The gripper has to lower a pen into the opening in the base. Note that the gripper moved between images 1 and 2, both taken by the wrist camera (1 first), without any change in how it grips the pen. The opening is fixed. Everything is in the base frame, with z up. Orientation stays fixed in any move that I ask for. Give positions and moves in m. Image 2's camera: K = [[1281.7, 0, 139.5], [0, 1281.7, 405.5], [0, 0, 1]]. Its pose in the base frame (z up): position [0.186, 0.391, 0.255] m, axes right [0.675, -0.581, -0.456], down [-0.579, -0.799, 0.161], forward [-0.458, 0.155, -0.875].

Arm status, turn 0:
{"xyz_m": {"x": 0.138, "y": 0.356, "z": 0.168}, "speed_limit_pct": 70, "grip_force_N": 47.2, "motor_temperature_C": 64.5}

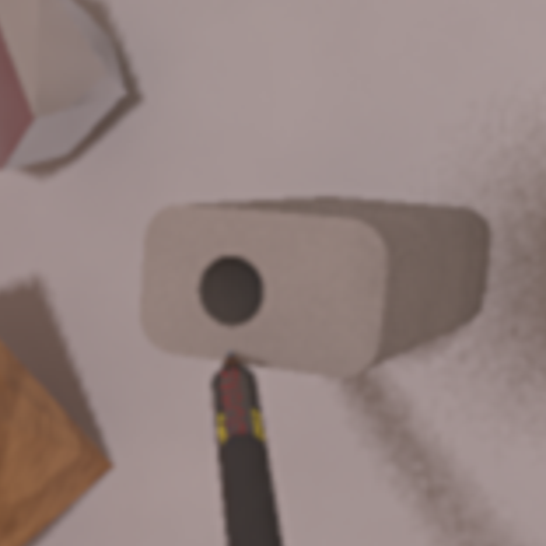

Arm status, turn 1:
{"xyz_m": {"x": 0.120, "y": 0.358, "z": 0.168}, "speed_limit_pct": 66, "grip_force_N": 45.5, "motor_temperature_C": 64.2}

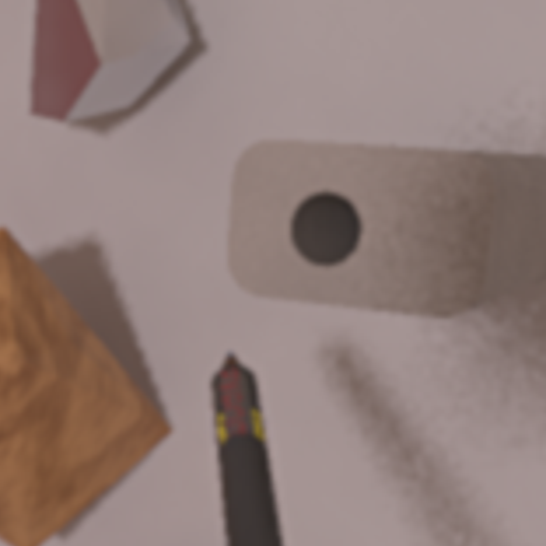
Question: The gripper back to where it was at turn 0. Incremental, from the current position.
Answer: {"x": 0.018, "y": -0.002, "z": 0.000}

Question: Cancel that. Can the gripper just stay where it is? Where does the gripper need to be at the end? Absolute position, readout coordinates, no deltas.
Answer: {"x": 0.120, "y": 0.358, "z": 0.168}
